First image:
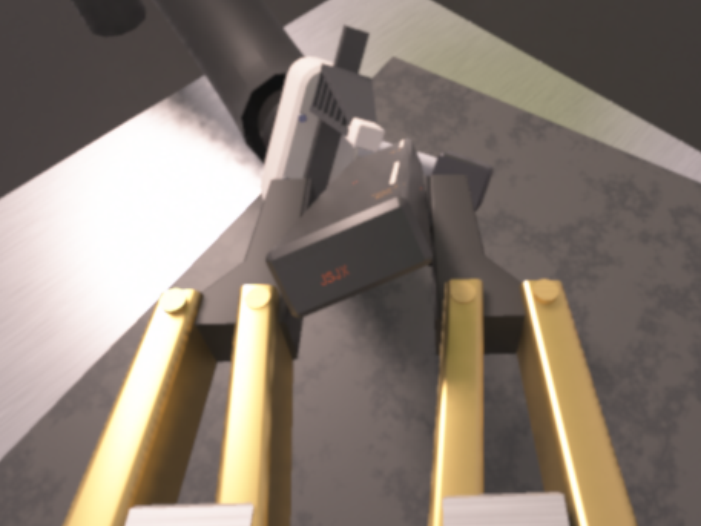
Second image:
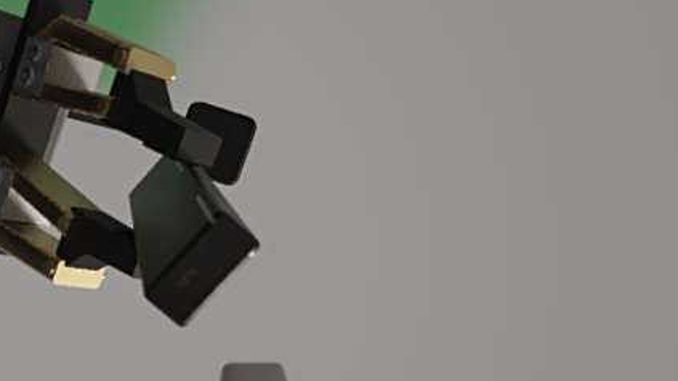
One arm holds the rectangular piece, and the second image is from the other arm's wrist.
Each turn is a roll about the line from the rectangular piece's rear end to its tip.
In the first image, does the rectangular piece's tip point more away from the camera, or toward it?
Away
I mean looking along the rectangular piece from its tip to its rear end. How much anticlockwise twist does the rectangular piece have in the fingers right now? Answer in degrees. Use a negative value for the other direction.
-22
